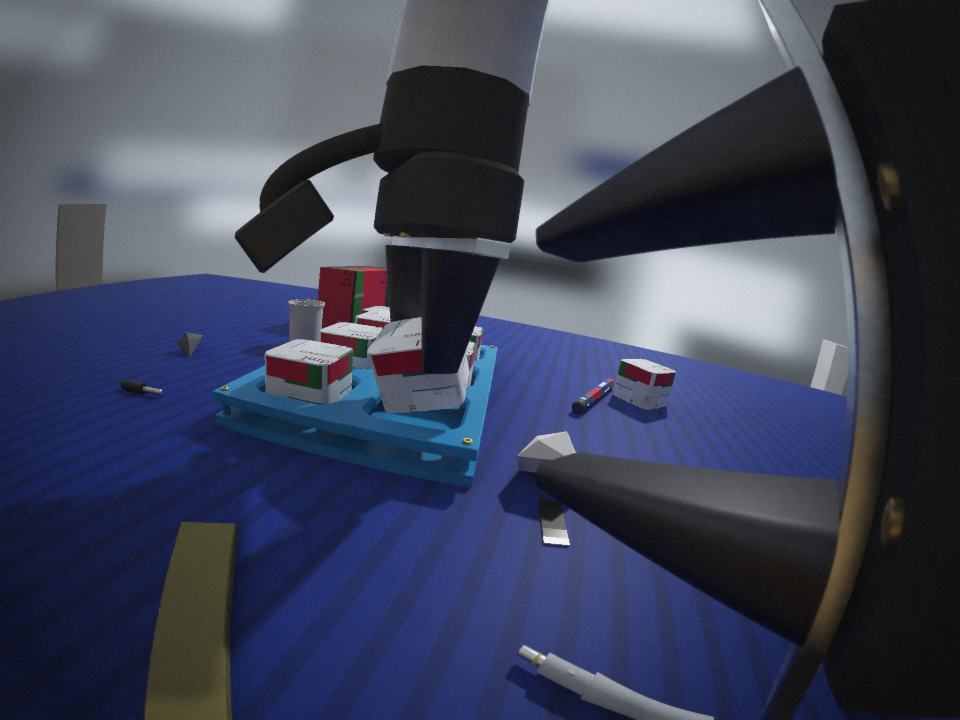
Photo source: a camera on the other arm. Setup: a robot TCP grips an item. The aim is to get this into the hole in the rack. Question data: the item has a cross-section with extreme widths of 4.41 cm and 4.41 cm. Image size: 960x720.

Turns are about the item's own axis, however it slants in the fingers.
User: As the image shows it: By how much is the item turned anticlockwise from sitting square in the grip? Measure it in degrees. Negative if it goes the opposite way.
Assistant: -30
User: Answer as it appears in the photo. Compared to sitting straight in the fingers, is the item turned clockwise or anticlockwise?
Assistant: clockwise
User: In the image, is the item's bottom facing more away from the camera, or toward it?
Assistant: away
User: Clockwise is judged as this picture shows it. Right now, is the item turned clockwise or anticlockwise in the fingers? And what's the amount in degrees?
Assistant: 30 degrees clockwise
